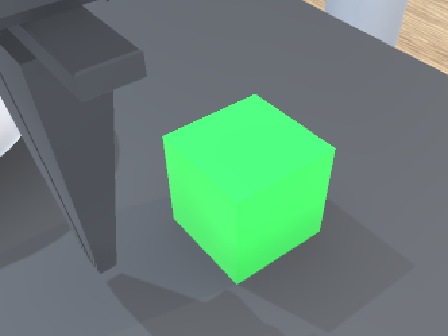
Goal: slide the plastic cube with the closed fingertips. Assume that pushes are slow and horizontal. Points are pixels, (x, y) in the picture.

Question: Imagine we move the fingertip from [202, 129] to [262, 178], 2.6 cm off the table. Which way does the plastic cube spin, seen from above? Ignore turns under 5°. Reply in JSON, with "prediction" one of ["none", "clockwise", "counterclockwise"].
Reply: {"prediction": "clockwise"}

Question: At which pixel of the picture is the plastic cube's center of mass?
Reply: [246, 187]

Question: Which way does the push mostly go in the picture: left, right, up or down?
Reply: right
